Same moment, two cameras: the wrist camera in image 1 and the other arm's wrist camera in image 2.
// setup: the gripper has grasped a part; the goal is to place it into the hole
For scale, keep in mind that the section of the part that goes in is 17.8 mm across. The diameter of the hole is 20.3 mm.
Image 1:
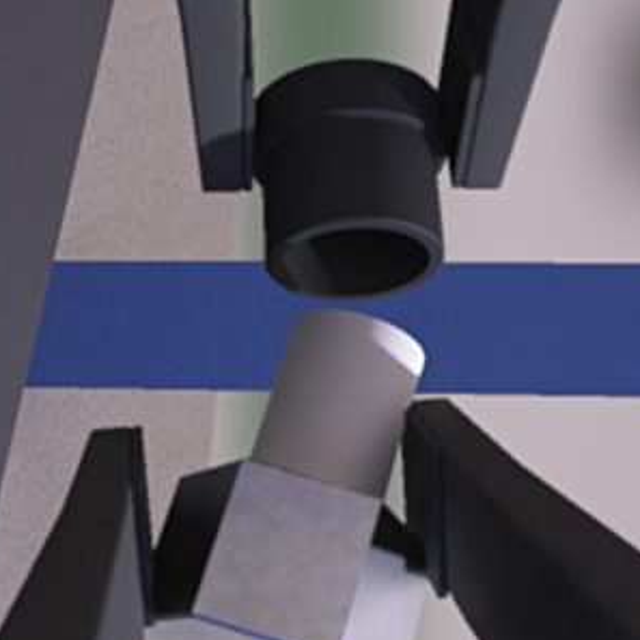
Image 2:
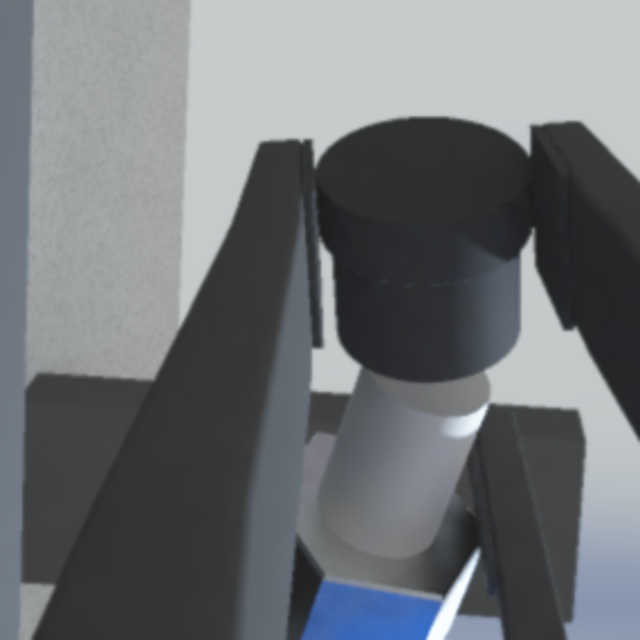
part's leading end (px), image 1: [357, 343]
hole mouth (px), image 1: [354, 263]
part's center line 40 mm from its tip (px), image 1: [270, 632]
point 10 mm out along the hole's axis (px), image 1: [359, 331]
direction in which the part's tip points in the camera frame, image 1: [0.30, -0.85, 0.42]
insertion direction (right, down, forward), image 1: [-0.02, -0.90, 0.44]
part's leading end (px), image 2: [428, 372]
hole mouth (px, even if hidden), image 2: [428, 325]
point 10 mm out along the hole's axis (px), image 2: [430, 388]
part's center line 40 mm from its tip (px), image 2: [347, 591]
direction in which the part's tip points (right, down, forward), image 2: [0.28, -0.90, -0.34]
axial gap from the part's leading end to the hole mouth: 10 mm
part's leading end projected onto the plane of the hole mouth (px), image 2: [426, 310]
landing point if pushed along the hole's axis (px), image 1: [353, 275]
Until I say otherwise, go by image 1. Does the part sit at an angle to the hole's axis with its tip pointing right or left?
right
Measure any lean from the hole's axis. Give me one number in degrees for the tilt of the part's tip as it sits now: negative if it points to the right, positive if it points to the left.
-19°
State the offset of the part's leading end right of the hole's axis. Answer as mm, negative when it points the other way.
0
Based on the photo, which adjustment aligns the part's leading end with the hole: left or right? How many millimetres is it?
0 mm
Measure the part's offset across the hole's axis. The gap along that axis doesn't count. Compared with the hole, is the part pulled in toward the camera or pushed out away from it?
Pushed out
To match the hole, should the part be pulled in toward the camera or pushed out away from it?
Pulled in
